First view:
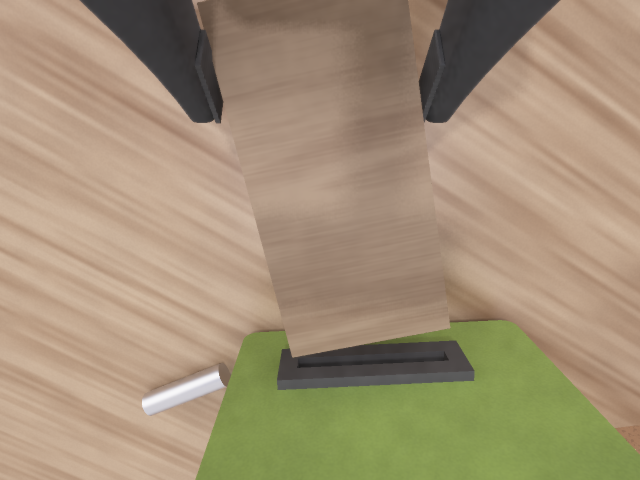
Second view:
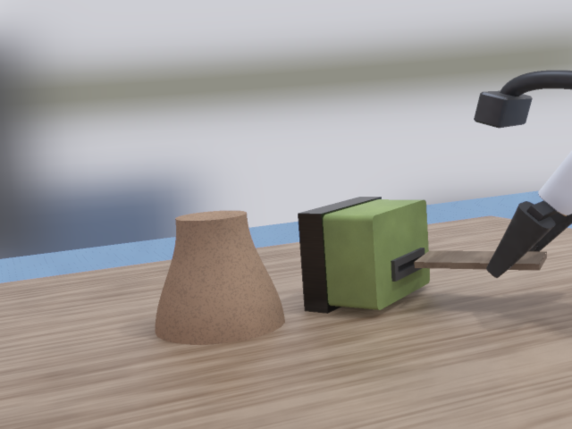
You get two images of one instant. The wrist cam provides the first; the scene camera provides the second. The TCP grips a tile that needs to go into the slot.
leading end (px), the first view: (369, 339)
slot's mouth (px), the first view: (371, 359)
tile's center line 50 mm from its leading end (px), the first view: (337, 176)
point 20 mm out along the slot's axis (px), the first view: (370, 302)
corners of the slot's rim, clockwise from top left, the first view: (297, 358), (444, 350), (449, 360), (297, 367)
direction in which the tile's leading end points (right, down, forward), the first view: [0.21, 0.93, 0.29]
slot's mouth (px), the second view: (410, 264)
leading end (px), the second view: (422, 259)
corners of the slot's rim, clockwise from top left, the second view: (398, 266), (422, 255), (422, 261), (398, 273)
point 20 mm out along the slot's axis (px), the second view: (433, 265)
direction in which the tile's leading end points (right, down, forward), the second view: [-0.90, 0.01, 0.43]
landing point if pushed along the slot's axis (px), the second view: (410, 258)
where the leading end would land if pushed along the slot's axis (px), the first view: (370, 367)
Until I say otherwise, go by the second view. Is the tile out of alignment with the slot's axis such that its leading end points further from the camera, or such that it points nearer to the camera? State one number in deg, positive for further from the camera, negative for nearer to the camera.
-9
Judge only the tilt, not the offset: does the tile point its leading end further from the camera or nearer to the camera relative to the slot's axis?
nearer
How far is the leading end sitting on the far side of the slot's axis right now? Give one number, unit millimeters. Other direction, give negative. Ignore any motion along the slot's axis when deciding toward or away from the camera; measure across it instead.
+0.1
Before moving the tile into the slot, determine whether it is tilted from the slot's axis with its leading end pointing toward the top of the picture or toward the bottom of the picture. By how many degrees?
down, 2°
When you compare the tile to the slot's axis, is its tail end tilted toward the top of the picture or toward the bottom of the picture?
up
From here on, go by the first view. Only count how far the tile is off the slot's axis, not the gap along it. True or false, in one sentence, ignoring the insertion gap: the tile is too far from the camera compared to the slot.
False, it is not too far from the camera.
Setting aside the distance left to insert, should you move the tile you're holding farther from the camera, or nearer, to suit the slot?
Farther
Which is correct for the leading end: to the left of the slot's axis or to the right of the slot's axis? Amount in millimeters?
left, 0.6 mm
